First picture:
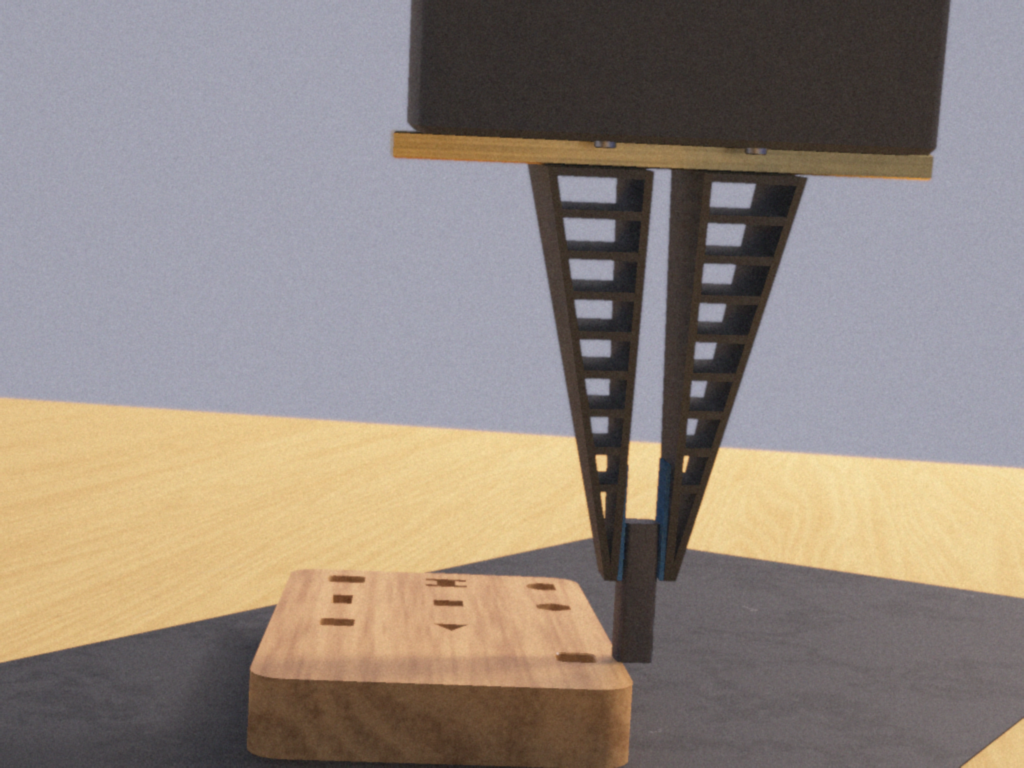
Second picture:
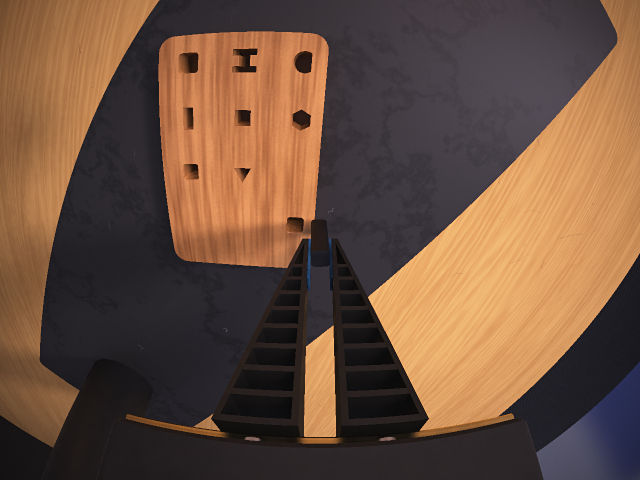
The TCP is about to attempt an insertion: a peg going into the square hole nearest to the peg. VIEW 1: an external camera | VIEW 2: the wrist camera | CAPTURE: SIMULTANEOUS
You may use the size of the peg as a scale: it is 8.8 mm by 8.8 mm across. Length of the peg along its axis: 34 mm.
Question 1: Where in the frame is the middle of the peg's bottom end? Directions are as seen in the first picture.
(631, 658)
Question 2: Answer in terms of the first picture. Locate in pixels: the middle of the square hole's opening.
(575, 657)
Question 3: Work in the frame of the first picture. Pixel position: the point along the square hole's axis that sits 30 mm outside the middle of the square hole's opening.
(582, 534)
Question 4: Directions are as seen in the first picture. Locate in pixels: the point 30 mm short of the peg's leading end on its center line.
(638, 535)
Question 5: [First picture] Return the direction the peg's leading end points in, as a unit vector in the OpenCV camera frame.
[-0.05, 1.00, 0.06]
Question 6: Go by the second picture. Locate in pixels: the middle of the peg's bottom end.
(318, 226)
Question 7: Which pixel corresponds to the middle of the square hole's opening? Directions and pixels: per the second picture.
(294, 225)
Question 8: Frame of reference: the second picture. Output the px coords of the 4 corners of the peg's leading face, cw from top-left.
(311, 219), (326, 219), (326, 233), (311, 233)
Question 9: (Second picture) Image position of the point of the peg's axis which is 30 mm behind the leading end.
(320, 254)
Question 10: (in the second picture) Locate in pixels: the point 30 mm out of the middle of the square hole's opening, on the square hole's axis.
(291, 253)
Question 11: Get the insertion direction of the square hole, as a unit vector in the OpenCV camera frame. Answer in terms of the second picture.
[-0.02, -0.49, 0.87]
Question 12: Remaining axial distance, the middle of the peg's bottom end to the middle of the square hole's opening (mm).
0.1 mm
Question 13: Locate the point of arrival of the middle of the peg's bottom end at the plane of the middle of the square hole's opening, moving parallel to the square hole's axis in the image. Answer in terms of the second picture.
(318, 226)
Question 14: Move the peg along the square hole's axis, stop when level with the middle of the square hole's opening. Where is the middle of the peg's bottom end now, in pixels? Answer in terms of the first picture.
(631, 659)
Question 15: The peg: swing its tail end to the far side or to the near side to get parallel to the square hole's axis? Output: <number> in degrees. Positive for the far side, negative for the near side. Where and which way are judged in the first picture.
0
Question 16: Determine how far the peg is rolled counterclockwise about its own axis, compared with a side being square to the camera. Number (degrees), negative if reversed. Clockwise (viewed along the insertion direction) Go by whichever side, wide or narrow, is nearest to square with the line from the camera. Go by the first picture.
13
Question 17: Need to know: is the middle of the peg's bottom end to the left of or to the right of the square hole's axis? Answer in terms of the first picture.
right
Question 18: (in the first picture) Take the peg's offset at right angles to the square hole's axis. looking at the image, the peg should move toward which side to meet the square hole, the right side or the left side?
the left side
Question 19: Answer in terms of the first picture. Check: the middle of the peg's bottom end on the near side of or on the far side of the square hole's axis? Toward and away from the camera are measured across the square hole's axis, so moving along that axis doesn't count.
far side
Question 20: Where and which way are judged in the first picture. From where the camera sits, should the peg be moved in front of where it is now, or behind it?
in front
